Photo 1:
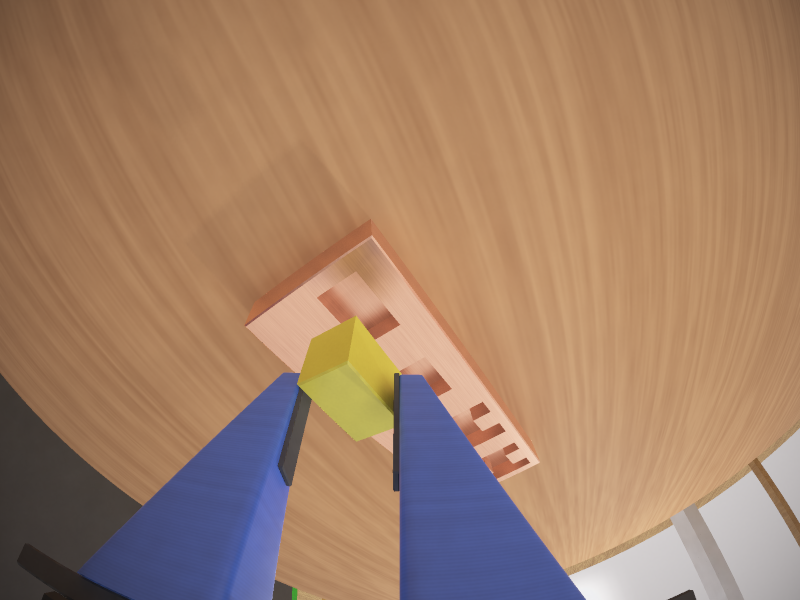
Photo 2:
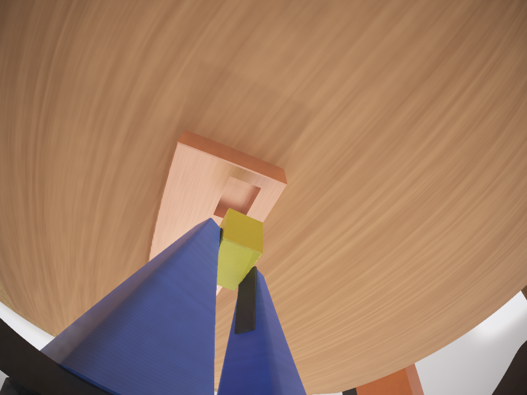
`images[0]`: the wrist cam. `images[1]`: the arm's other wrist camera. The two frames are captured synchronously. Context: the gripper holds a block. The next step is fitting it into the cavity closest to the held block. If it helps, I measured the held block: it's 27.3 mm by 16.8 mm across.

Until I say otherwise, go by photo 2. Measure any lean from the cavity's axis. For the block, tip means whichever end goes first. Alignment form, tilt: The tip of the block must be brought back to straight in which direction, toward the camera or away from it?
The tip must be brought back 5° toward the camera.

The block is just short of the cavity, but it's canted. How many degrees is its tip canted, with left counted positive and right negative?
-3°

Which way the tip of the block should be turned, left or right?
It should be turned to the left.

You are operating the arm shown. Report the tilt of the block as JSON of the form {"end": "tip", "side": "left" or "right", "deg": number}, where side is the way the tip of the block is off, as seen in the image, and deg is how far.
{"end": "tip", "side": "right", "deg": 3}

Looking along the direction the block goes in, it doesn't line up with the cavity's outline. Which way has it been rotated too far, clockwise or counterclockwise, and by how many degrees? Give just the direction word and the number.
clockwise 3

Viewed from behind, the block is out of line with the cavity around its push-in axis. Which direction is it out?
Clockwise

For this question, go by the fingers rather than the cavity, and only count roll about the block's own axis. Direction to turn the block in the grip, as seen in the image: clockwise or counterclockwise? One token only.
clockwise

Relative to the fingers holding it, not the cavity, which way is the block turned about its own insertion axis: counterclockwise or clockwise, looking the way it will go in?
Counterclockwise
